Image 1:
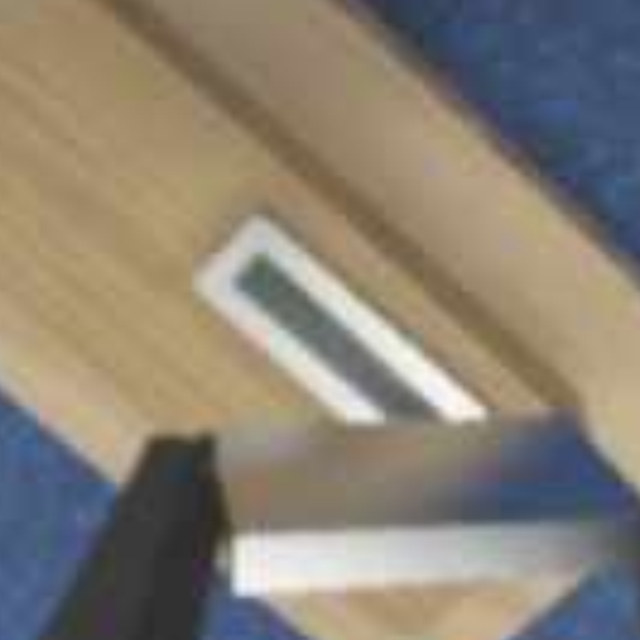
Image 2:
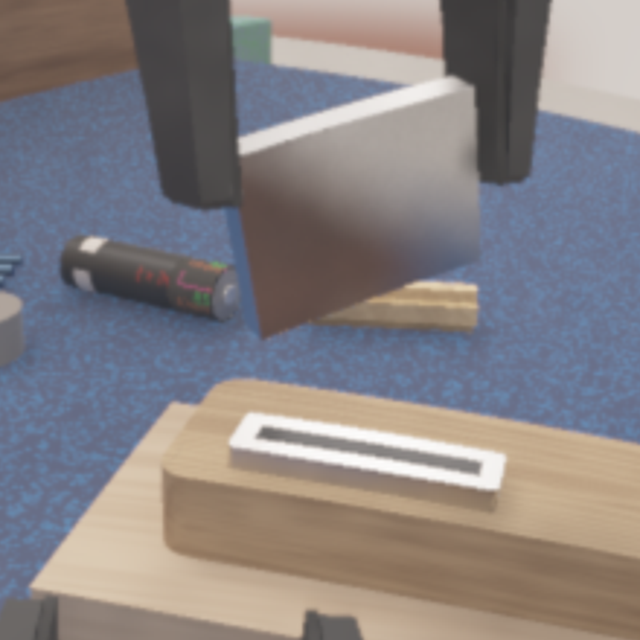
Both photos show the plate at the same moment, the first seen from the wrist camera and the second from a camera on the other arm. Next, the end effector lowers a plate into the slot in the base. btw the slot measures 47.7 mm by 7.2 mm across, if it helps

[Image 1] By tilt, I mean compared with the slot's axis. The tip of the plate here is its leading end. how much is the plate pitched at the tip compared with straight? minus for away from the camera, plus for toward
-8°
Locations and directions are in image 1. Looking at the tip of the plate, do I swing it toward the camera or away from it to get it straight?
Toward
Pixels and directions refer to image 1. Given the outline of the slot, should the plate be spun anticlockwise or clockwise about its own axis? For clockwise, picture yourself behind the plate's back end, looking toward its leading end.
clockwise
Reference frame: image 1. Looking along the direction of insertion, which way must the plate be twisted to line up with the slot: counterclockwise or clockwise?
clockwise
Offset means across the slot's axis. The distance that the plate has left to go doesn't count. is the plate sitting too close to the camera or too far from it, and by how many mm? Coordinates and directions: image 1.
too close to the camera, 6.2 mm
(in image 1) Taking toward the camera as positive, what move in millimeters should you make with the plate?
-6.2 mm
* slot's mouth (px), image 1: [360, 368]
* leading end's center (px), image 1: [391, 442]
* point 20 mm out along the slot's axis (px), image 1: [350, 421]
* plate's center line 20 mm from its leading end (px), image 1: [422, 498]
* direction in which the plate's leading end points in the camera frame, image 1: [-0.27, -0.39, 0.88]
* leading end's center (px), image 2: [366, 291]
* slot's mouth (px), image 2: [368, 448]
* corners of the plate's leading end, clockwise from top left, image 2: [245, 325], [462, 247], [481, 260], [261, 341]
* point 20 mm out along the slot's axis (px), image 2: [375, 361]
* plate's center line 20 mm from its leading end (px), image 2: [356, 197]
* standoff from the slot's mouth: 38.0 mm
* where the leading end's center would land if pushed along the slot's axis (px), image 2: [353, 466]
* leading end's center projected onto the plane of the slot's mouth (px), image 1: [405, 337]
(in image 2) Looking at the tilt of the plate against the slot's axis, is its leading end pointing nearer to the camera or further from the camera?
further
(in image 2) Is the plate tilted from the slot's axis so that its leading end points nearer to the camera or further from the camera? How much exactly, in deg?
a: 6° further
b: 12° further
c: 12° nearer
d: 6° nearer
b
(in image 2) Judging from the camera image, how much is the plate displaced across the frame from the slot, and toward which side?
2.8 mm toward the left
